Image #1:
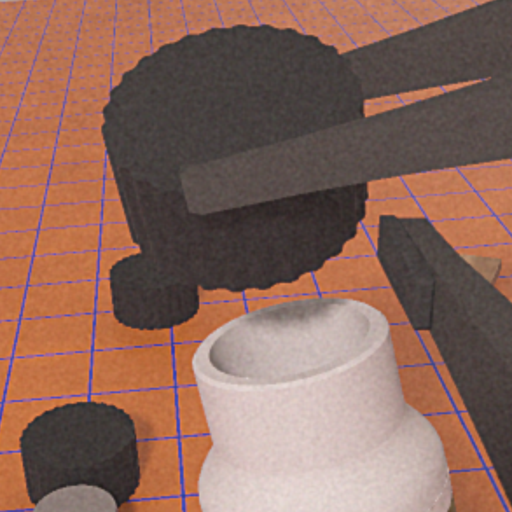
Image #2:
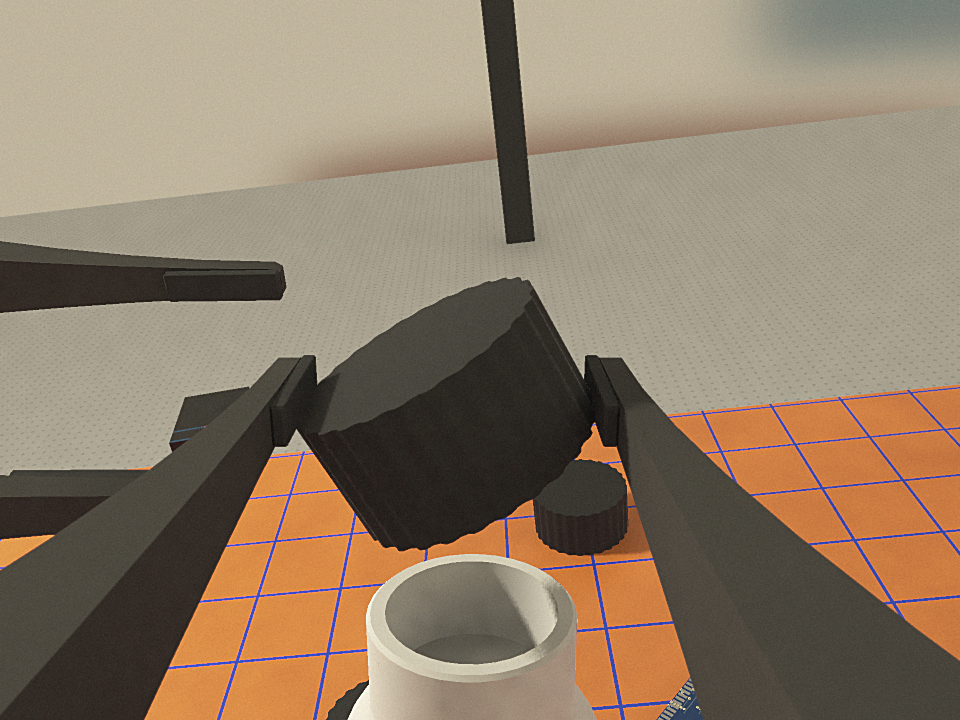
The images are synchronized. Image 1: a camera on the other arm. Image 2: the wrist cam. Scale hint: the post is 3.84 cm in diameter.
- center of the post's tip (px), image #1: (288, 338)
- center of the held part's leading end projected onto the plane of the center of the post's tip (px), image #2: (480, 602)
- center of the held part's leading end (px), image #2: (480, 460)
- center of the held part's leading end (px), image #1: (245, 199)
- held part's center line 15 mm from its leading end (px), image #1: (236, 139)
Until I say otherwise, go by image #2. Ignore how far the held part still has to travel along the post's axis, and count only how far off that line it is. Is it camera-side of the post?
No.
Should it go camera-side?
Yes.
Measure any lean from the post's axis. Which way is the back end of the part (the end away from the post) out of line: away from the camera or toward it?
Toward it
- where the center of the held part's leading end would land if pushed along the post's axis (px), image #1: (278, 337)
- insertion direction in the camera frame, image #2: [0.00, 0.95, 0.31]
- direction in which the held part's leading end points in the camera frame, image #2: [0.48, 0.82, 0.31]
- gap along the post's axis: 0.0287 m
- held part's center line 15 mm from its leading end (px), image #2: (437, 390)
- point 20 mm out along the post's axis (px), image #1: (265, 242)
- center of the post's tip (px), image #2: (471, 607)
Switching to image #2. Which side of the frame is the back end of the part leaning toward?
Left
